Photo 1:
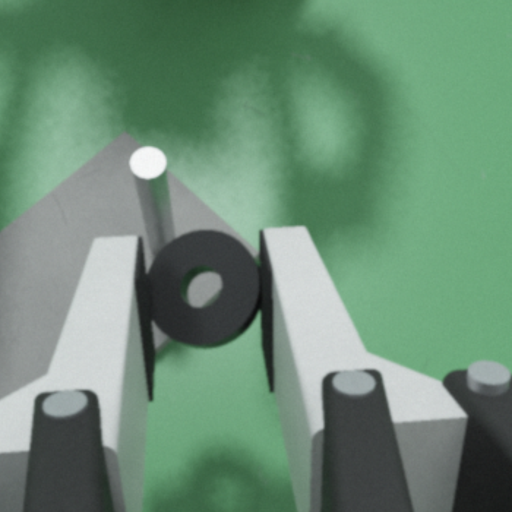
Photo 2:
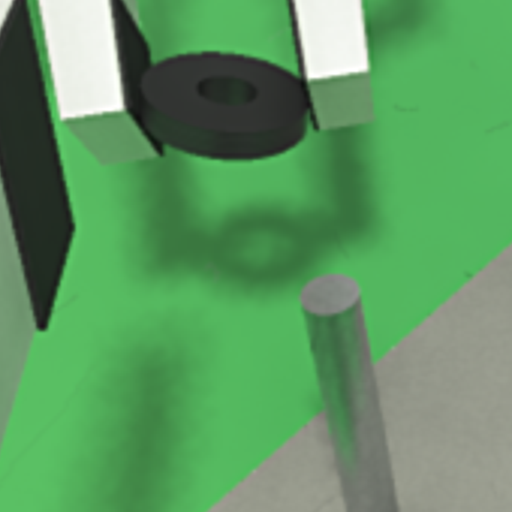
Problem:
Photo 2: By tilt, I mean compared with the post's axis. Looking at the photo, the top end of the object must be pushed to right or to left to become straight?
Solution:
left
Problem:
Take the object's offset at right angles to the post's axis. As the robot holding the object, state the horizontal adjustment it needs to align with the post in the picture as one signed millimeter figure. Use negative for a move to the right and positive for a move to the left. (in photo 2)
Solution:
-7 mm
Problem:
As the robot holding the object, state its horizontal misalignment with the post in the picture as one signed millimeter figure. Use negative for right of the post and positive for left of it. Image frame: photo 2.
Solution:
+7 mm
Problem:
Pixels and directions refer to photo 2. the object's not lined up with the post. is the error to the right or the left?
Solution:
to the left
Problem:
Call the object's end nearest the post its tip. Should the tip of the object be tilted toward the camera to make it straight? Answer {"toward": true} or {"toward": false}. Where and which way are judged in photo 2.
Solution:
{"toward": false}
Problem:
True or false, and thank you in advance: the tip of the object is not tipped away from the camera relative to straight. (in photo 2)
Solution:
True
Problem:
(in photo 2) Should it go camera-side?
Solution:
Yes.
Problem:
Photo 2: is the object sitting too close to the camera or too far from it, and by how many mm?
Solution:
too far from the camera, 30 mm
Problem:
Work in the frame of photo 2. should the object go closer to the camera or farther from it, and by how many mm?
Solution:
closer to the camera, 30 mm
